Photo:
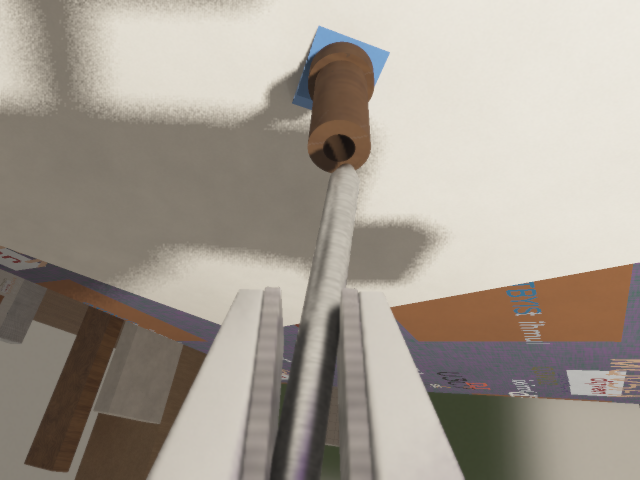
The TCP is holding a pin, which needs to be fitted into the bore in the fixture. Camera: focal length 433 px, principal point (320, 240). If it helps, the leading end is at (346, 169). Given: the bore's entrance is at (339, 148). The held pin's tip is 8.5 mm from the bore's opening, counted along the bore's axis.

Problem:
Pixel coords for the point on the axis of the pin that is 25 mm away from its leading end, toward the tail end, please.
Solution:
(330, 261)

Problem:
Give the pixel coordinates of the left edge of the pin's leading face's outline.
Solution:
(338, 168)

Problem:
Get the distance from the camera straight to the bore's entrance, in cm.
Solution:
9.9 cm

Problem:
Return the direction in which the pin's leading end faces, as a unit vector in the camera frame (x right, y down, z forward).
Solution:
[0.15, -0.74, 0.66]

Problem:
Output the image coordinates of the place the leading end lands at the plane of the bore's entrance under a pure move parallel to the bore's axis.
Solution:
(346, 146)

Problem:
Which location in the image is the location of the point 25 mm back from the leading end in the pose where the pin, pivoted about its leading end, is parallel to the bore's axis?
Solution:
(345, 257)

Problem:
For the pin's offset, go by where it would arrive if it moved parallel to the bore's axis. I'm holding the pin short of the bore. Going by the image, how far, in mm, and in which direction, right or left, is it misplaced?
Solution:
1.7 mm, right

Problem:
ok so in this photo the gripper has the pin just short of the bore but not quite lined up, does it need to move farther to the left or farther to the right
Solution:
farther to the left

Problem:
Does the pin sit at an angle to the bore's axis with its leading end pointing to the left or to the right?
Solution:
right

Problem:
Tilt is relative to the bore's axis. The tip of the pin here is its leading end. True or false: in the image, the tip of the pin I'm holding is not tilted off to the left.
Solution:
True

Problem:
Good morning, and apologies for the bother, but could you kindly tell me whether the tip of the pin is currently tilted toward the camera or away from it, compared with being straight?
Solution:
Toward

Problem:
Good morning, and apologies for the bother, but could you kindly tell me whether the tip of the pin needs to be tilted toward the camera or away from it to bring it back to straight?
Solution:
Away
